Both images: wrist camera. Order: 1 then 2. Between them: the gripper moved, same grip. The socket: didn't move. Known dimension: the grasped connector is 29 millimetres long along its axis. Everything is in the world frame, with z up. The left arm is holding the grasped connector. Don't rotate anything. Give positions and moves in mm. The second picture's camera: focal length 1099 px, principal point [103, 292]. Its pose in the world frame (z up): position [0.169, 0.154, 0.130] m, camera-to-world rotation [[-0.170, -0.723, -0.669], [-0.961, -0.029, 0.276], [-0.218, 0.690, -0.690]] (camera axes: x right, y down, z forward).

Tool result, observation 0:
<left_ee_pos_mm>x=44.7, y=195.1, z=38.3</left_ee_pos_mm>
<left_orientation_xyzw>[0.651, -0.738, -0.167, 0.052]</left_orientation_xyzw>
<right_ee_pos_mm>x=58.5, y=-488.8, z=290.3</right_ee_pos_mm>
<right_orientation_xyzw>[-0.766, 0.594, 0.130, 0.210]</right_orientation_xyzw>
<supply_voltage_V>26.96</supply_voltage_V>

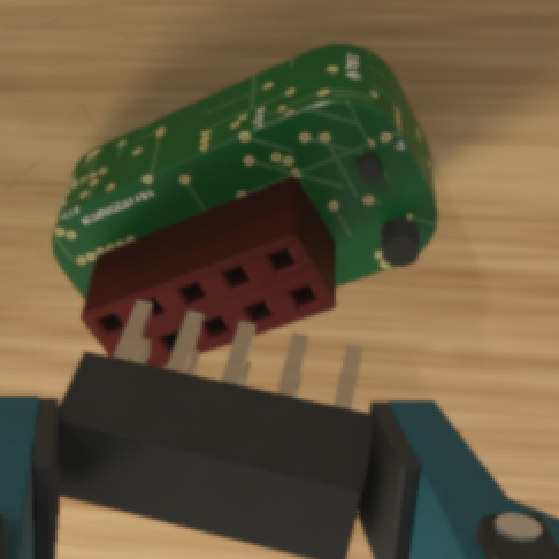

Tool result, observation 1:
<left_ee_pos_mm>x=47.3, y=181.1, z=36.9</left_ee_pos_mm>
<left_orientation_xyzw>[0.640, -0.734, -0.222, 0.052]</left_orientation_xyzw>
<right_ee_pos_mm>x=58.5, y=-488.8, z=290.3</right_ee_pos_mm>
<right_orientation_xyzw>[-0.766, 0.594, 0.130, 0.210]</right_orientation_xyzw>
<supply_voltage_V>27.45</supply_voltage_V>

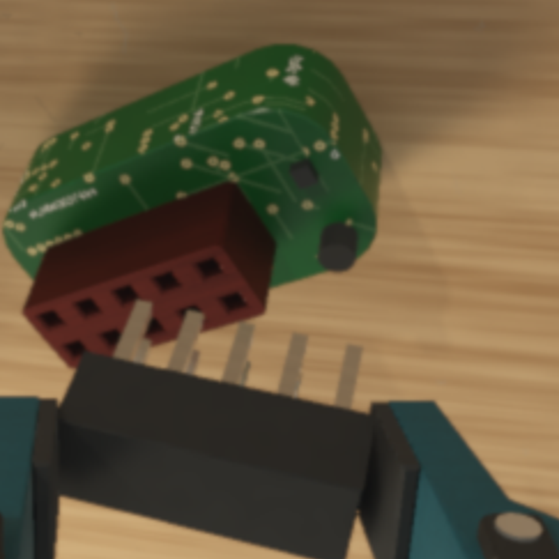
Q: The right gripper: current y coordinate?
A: -488.8
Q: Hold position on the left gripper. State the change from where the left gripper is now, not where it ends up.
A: x=0.0, y=0.0, z=0.0
